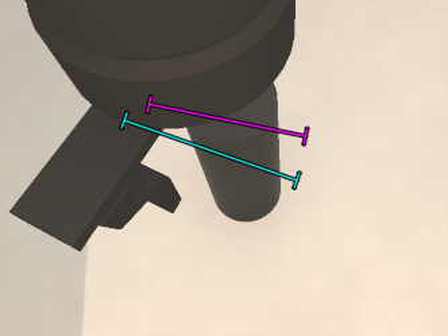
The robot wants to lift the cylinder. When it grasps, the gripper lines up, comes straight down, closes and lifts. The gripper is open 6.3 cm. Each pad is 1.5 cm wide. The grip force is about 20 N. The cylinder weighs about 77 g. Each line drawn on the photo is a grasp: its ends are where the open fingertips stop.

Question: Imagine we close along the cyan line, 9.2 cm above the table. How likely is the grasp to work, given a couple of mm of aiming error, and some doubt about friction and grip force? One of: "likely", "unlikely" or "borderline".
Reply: unlikely
